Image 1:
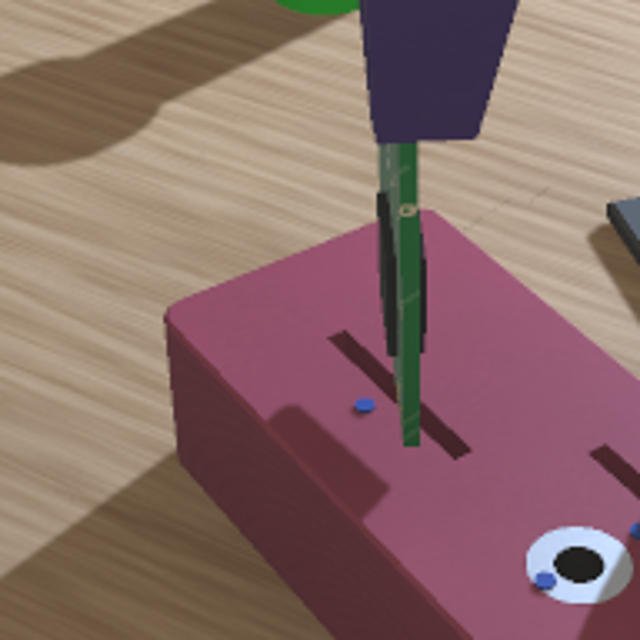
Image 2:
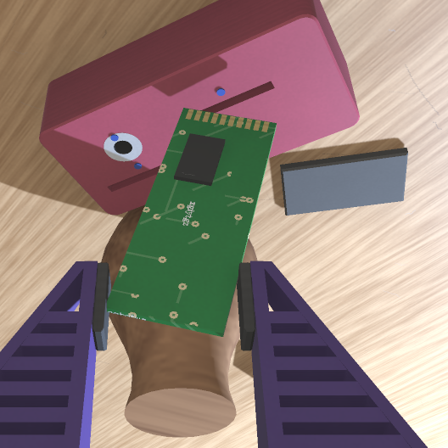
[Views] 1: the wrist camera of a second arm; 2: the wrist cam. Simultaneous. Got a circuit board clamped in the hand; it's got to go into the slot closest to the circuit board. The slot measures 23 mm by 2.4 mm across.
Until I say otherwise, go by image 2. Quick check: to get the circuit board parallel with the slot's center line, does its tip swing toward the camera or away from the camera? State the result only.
Toward
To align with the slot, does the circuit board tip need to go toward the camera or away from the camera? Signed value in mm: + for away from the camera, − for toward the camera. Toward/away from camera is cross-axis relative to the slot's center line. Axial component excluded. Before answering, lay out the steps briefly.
Image 2: tip at (229, 117), slot at (228, 103)
Image 1: tip at (400, 355), slot at (397, 392)
Let g be the gap along the axis, d the offset away from image 2's camera, and s the offset to the right in image 2
s ≈ 0.1 mm
In image 2 it looks 3.3 mm out along the axis: 0.64 g + 0.77 d = 3.3
In image 1 it looks 0.3 mm across the axis (right is positive): 0.98 d - 0.21 s = 0.3
Solving: g = 4.8 mm, d = 0.3 mm
Answer: -0.3
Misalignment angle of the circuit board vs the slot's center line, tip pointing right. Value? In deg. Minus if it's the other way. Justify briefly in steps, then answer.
Tip at (229, 117)
50 mm back along its center line: (177, 279)
If it were straight, that would be at (242, 291)
The difference has a component of 63.8 px left
At about 5.23 px/mm, that's 63.8 / 5.23 = 12.2 mm
Its back end leans asin(12.2 / 50) = 14° that way, so its tip points right
Answer: 14
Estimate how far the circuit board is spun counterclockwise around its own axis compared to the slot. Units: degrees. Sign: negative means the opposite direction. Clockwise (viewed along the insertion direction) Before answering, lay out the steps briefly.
Across its tip, its midline runs from (183, 109) to (276, 125)
Matched to the slot, that would run from (188, 128) to (273, 105)
So it's rolled about 29° clockwise
Answer: -29
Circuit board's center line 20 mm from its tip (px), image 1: (398, 228)
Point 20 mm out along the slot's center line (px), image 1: (397, 233)
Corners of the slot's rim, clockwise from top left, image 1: (326, 337), (345, 329), (473, 450), (454, 460)
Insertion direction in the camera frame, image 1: [0.00, 0.77, 0.64]
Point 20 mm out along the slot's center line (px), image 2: (232, 162)
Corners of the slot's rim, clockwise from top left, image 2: (183, 117), (270, 80), (274, 88), (187, 124)
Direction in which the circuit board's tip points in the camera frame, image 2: [0.25, -0.74, 0.62]
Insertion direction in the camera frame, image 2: [0.00, -0.79, 0.62]
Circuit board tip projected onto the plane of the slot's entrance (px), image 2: (228, 104)
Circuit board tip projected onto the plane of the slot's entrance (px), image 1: (400, 391)
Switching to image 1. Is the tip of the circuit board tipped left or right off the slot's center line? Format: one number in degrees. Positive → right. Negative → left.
0
